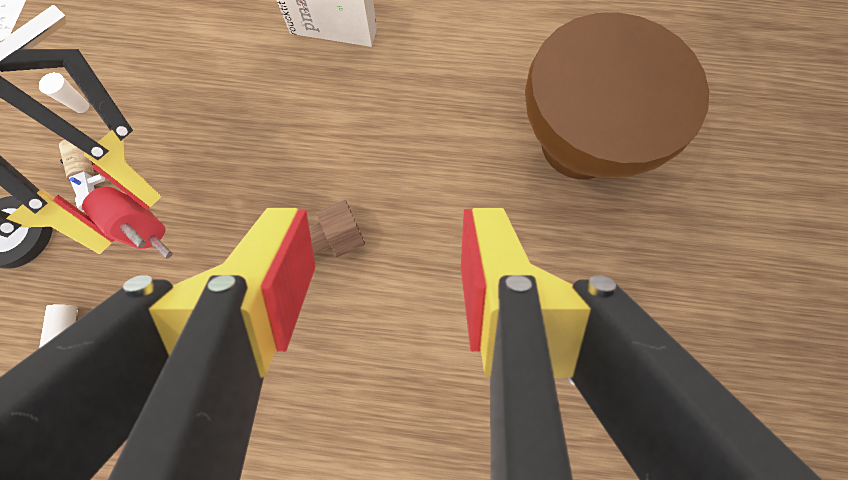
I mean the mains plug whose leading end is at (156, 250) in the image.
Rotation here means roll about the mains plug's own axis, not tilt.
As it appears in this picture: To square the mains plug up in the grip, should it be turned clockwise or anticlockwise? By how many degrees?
Clockwise, 8°
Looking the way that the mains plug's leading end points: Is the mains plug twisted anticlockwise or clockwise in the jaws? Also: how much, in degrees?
Clockwise, 8°
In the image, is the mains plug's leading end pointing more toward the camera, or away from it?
Toward
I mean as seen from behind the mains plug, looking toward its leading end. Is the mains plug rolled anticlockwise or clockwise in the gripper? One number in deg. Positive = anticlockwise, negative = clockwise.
-8
